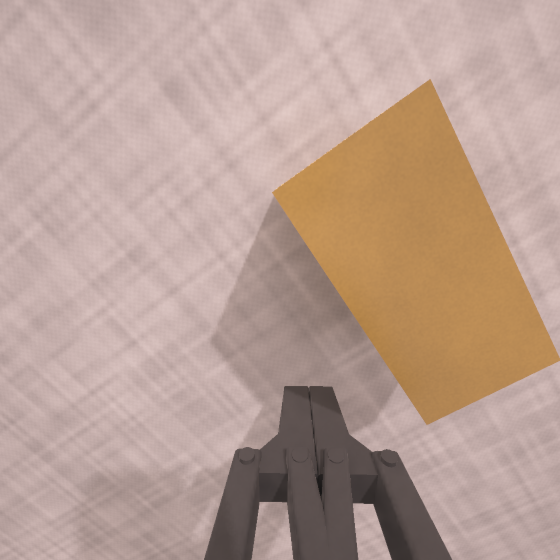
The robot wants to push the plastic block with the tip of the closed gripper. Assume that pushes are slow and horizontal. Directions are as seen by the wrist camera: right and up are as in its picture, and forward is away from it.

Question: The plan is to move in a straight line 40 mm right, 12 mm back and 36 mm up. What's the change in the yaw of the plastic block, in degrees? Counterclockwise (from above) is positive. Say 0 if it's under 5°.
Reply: 37

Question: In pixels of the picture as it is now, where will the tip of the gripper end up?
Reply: (424, 311)

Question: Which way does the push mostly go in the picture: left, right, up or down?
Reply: right

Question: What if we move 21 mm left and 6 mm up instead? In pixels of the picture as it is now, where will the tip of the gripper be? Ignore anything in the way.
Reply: (256, 383)

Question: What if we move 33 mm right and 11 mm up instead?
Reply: (391, 369)

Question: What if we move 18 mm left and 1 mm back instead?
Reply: (261, 398)
